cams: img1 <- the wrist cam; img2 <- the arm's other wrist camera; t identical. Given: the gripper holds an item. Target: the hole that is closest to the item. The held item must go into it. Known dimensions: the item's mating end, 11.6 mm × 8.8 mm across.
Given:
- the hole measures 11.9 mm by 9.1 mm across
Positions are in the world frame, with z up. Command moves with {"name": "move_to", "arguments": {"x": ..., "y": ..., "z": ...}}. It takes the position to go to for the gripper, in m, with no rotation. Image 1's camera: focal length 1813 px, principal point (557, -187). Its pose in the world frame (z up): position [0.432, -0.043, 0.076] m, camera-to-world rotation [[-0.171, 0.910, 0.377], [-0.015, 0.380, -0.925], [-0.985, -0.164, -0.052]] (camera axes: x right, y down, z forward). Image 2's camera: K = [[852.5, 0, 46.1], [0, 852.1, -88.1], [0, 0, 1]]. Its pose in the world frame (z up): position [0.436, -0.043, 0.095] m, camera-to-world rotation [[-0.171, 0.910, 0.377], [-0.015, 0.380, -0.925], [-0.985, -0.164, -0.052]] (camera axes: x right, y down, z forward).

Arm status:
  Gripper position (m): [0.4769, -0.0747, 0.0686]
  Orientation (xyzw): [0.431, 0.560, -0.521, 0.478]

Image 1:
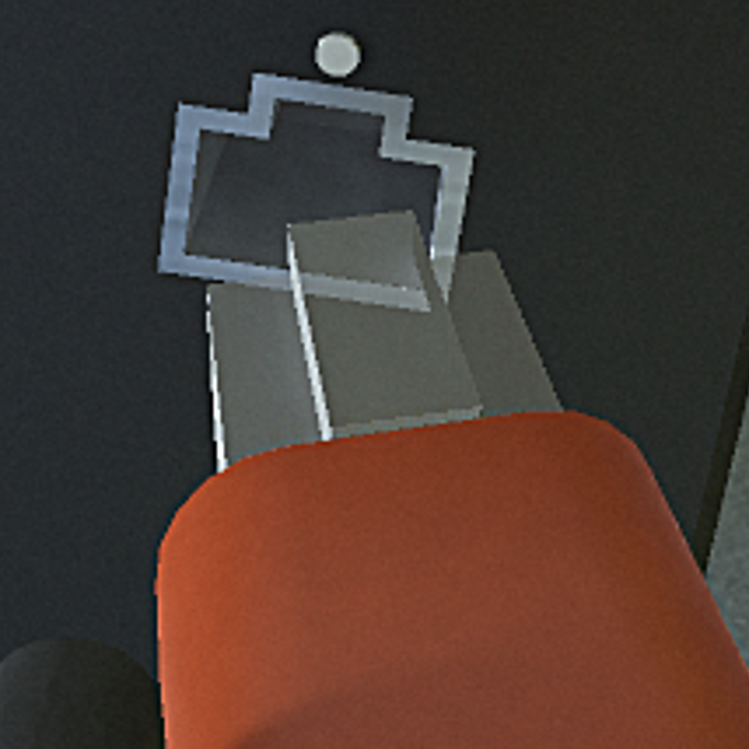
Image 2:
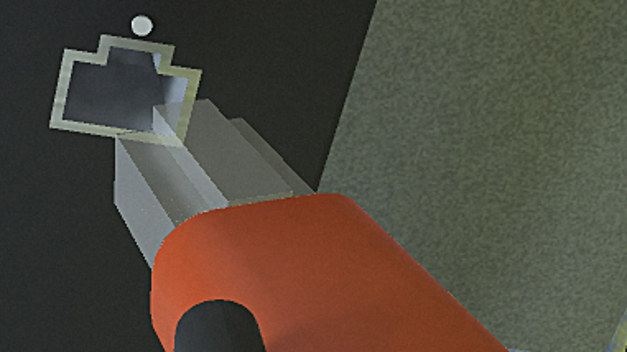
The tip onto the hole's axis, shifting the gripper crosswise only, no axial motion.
{"name": "move_to", "arguments": {"x": 0.4792, "y": -0.0745, "z": 0.0716}}
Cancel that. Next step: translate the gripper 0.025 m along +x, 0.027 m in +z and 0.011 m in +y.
{"name": "move_to", "arguments": {"x": 0.5019, "y": -0.0637, "z": 0.0956}}
